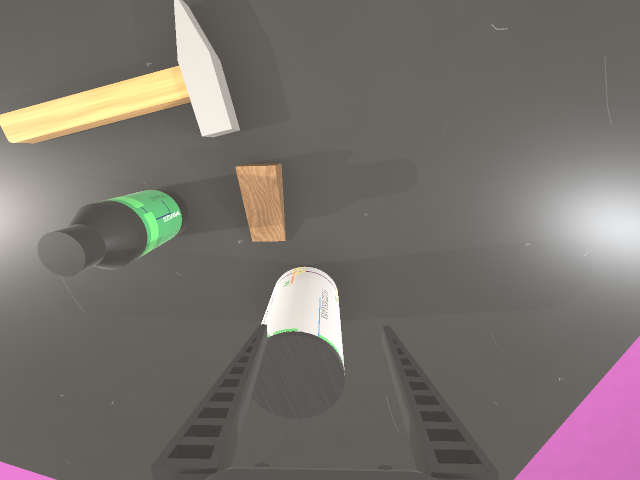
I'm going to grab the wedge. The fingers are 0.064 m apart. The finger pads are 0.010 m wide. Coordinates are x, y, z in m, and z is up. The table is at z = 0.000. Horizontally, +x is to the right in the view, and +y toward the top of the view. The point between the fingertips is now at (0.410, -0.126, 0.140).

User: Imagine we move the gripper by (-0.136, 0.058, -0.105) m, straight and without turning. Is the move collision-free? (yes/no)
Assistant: no

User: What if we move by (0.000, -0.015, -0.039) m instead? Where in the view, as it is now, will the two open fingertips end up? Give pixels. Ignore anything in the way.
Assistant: (278, 318) and (370, 319)

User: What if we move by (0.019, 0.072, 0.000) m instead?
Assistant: (299, 203) and (430, 204)
